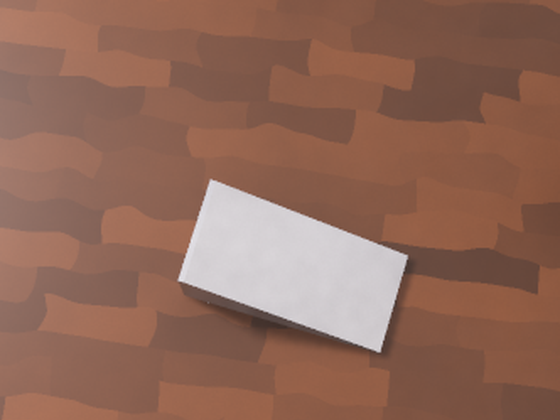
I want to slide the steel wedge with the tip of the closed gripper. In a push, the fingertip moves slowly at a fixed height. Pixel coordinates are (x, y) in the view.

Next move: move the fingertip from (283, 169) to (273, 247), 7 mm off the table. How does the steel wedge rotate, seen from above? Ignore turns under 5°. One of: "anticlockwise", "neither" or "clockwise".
neither

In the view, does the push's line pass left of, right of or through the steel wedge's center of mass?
Through it

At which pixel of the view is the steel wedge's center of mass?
(269, 263)

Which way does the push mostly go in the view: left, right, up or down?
down
